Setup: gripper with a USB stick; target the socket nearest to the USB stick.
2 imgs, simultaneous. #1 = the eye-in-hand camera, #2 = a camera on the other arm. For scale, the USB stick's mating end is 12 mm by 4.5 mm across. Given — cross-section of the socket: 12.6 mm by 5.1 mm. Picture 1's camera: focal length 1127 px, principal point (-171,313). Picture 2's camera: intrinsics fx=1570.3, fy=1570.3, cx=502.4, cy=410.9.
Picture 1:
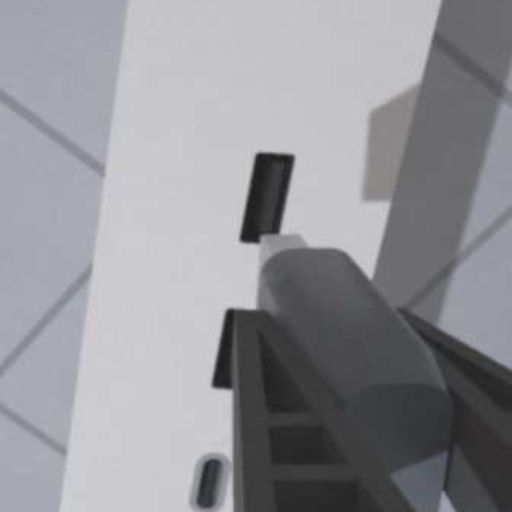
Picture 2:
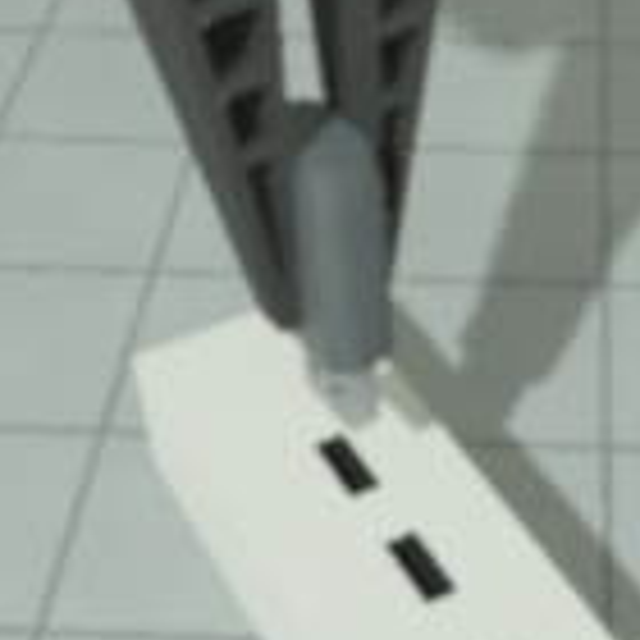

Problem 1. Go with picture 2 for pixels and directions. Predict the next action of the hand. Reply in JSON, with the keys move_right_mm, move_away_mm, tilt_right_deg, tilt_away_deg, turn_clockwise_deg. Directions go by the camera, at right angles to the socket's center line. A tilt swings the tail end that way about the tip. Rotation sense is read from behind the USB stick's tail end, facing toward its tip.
{"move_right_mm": -0.3, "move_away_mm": 4.9, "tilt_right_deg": 1, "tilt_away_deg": -1, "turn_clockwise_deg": 6}

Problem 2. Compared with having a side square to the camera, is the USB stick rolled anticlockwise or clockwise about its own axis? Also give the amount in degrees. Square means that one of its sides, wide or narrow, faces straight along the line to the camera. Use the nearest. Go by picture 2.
anticlockwise, 28.4 deg
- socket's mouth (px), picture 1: (266,199)
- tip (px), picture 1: (276,281)
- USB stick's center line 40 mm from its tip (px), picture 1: (383,451)
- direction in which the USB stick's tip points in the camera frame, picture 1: [0.13, -0.39, 0.91]
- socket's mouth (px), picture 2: (346,465)
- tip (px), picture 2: (342,402)
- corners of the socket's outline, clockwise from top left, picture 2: (311,444), (343,431), (383,486), (350,499)
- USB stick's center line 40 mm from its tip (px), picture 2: (314,149)
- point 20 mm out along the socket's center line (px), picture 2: (337,361)
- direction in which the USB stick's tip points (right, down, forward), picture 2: [0.01, 0.73, 0.68]
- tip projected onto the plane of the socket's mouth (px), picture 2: (351,489)
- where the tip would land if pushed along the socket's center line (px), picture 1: (247,231)

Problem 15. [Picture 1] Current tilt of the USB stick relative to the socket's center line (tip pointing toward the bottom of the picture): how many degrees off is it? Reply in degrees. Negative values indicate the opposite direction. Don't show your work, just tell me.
1.3

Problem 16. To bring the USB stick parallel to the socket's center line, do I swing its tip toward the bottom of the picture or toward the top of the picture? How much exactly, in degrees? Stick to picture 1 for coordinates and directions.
up, 1.3 deg
